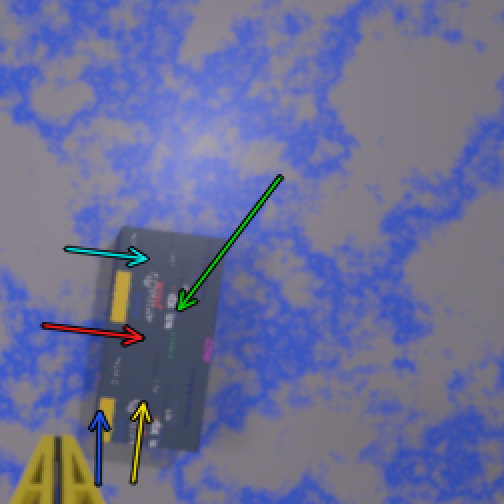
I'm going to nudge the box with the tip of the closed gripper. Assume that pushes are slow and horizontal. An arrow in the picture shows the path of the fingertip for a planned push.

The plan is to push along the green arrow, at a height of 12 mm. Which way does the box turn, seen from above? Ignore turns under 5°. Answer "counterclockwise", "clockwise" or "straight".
counterclockwise
